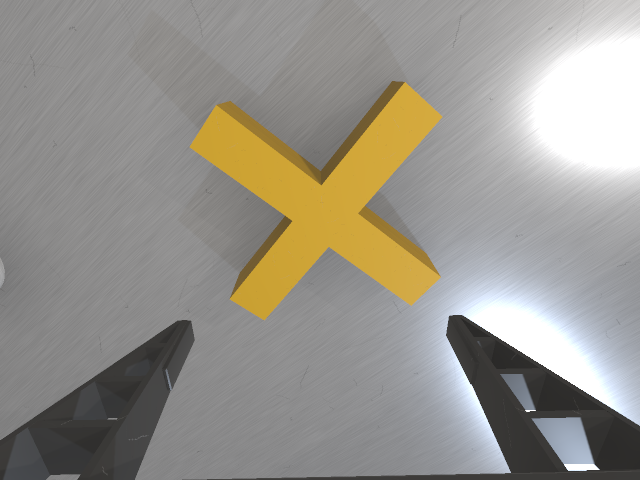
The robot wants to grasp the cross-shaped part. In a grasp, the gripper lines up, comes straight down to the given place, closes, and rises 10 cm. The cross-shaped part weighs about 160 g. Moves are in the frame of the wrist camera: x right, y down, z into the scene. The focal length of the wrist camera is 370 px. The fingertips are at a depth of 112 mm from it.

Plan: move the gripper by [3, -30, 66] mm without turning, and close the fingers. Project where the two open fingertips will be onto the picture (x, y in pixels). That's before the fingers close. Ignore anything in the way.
[245, 234] and [405, 231]

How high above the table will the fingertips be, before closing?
37 mm

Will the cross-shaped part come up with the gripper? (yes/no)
no

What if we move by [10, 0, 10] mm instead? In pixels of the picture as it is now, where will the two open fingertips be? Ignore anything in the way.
[233, 323] and [467, 319]

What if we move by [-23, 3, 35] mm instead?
[166, 316] and [360, 312]

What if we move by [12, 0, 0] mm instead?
[232, 330] and [486, 325]

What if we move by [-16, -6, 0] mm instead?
[140, 311] and [394, 307]

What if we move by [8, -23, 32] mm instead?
[242, 251] and [439, 248]

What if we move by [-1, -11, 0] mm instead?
[190, 293] and [444, 288]

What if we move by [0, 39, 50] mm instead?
[232, 391] and [408, 388]

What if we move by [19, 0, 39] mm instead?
[273, 306] and [462, 303]
